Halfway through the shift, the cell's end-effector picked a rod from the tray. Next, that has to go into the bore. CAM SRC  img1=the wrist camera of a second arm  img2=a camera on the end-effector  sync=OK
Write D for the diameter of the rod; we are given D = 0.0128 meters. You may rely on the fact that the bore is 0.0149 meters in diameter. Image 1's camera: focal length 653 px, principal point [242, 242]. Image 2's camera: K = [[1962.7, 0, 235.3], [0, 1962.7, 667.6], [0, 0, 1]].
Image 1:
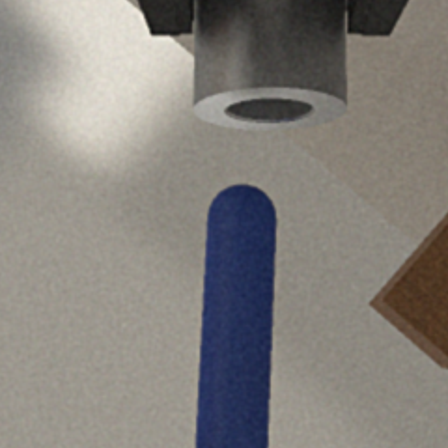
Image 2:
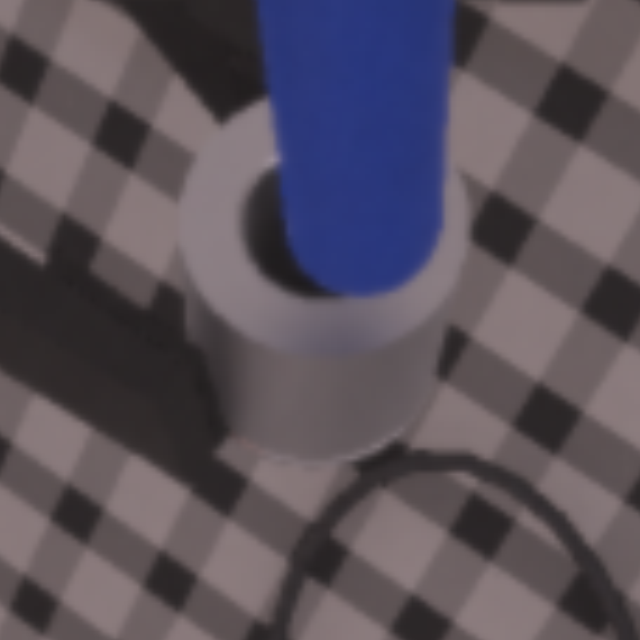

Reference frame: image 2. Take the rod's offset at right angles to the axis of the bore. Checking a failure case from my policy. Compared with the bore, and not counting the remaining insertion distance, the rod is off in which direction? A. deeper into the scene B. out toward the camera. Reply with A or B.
B
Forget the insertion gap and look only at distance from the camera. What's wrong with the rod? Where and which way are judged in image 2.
Too close to the camera.
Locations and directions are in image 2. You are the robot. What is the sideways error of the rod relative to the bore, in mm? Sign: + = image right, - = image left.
+3.9 mm
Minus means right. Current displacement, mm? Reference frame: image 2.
-3.9 mm
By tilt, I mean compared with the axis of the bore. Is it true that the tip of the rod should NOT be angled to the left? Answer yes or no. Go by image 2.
no
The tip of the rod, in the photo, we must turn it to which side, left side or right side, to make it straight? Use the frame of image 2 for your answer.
left
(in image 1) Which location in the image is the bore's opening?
[269, 111]
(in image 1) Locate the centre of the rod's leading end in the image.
[243, 185]
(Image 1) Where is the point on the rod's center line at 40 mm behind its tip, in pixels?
[233, 407]
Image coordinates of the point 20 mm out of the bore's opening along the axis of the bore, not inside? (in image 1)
[270, 225]
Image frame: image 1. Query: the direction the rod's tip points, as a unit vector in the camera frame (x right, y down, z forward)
[0.04, -0.99, 0.13]
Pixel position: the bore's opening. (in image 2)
[324, 220]
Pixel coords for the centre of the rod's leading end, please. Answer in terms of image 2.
[365, 250]
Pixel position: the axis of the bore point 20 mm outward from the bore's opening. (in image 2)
[333, 111]
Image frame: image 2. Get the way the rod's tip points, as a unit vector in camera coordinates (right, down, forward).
[0.08, 0.22, 0.97]
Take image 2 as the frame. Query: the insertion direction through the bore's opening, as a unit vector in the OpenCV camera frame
[0.01, 0.22, 0.98]
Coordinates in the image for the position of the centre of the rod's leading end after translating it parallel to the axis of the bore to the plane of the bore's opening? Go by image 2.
[357, 306]
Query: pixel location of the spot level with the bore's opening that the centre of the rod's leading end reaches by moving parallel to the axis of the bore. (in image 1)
[243, 122]
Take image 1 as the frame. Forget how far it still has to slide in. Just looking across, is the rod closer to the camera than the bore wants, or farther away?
farther away
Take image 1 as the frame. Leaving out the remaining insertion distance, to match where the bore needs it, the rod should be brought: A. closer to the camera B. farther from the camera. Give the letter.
A
